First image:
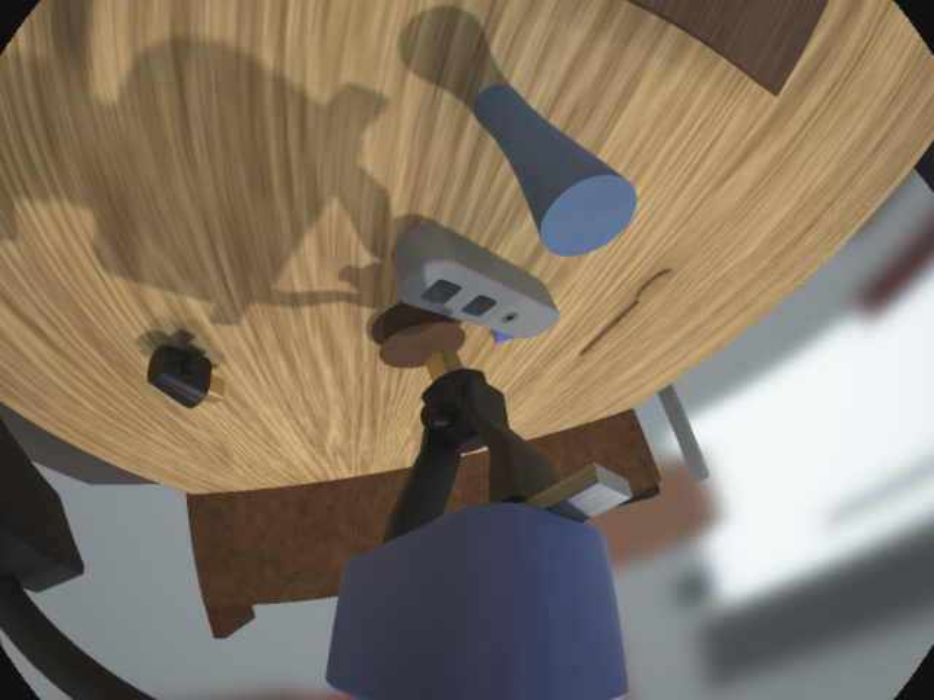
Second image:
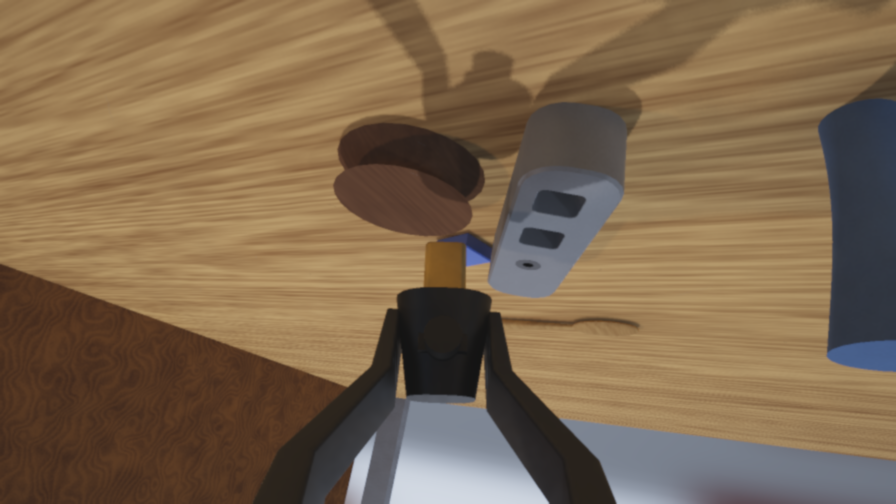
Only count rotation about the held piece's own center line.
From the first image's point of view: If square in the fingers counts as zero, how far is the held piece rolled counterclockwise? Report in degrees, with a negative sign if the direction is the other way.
0
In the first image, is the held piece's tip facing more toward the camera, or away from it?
Away
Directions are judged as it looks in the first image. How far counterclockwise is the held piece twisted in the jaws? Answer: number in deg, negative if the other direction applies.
0
